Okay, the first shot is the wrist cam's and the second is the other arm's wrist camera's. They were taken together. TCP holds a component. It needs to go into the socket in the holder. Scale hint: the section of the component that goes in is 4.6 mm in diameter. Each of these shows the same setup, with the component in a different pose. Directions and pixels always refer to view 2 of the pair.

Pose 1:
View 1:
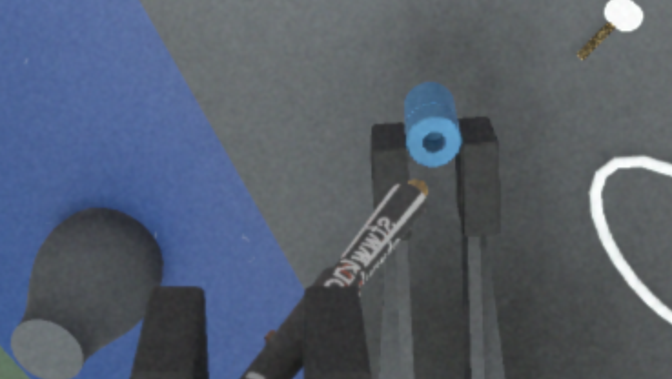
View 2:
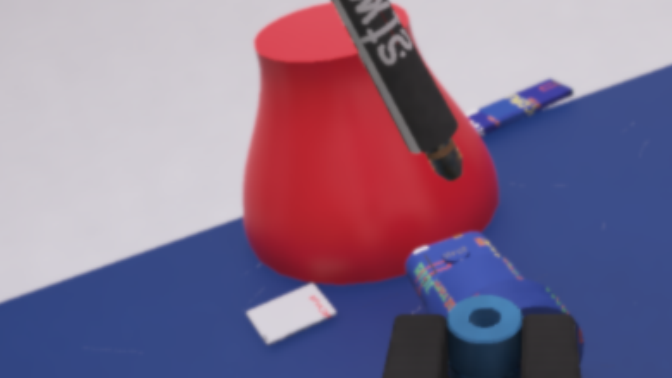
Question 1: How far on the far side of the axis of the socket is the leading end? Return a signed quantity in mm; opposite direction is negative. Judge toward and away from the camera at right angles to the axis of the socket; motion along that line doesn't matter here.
2
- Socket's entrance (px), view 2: x=484, y=316

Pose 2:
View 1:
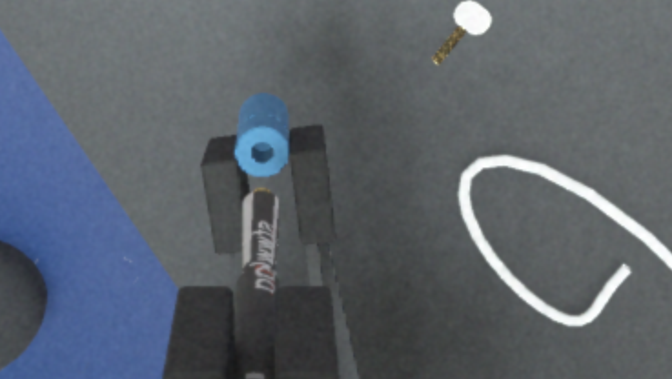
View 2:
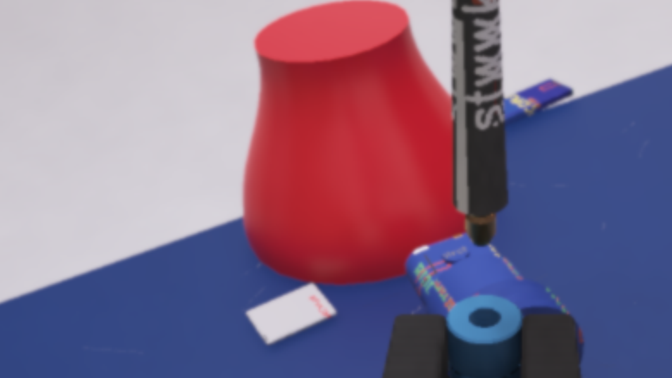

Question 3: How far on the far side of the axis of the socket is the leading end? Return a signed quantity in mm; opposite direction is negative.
-2
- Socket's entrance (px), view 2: x=484, y=316

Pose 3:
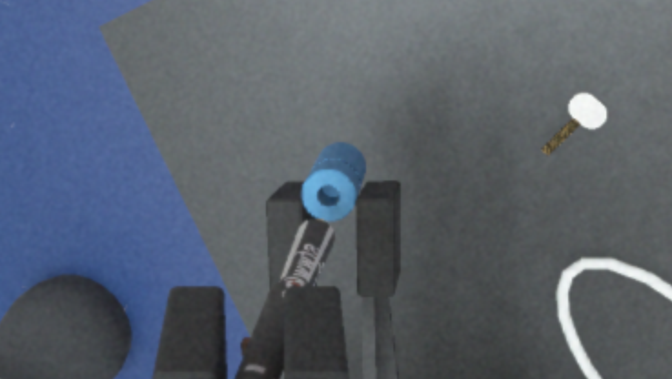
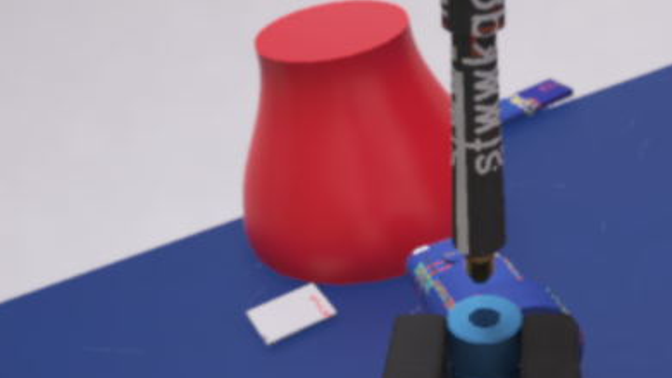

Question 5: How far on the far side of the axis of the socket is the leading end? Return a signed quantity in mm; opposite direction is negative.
-3
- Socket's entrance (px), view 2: x=484, y=316

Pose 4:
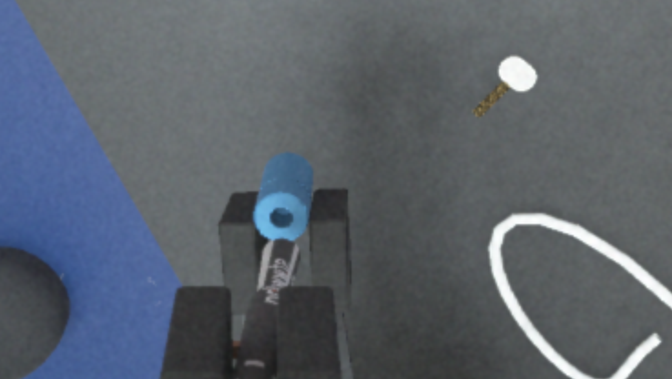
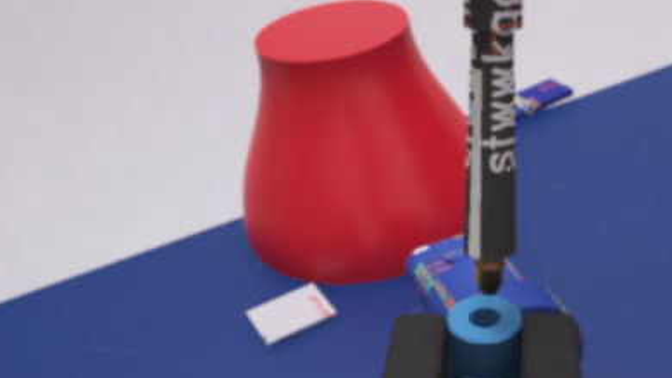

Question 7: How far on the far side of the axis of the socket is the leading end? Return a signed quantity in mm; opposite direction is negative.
-3
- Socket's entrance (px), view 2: x=484, y=316
